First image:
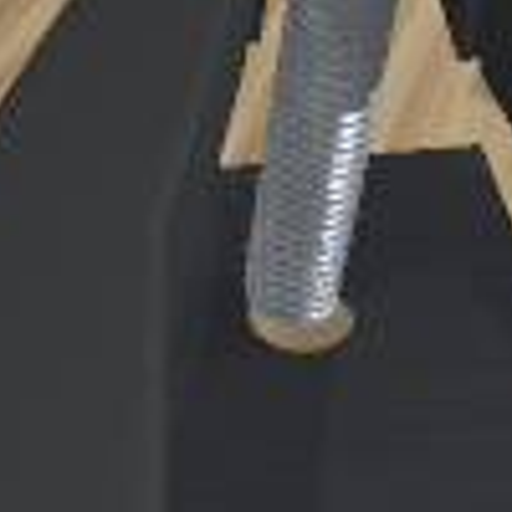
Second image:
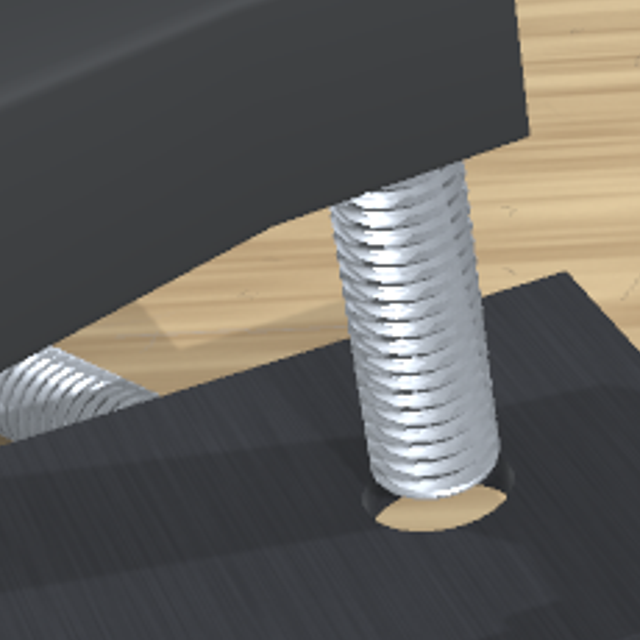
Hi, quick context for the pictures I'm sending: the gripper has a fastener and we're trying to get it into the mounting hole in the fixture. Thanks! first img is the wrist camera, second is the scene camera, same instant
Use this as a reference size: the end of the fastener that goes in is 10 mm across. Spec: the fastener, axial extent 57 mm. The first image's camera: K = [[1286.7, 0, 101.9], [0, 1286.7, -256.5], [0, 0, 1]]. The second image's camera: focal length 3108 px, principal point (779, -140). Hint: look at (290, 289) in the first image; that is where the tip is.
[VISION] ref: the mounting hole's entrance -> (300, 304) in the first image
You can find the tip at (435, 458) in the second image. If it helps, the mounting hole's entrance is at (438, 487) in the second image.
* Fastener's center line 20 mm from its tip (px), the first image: (316, 144)
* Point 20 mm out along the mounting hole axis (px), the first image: (293, 157)
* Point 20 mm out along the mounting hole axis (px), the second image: (403, 253)
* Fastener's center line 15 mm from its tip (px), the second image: (413, 300)
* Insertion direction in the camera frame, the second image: [0.09, 0.92, 0.38]
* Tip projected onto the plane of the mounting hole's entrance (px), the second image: (438, 480)
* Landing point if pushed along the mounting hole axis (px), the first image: (290, 302)

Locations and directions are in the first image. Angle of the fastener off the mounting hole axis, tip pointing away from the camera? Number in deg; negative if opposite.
1

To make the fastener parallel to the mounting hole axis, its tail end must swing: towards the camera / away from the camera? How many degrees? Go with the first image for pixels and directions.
1° away

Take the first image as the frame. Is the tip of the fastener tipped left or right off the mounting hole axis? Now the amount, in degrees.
9° left

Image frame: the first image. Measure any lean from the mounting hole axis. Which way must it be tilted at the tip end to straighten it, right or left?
right
